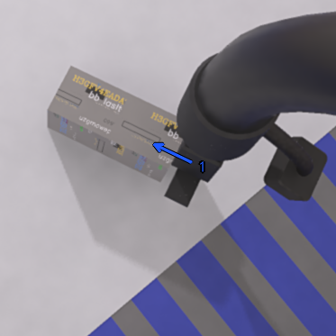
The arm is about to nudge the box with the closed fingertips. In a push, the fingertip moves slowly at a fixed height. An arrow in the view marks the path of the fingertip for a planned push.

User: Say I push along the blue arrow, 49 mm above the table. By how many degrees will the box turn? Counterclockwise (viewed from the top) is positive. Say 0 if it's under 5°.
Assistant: 0
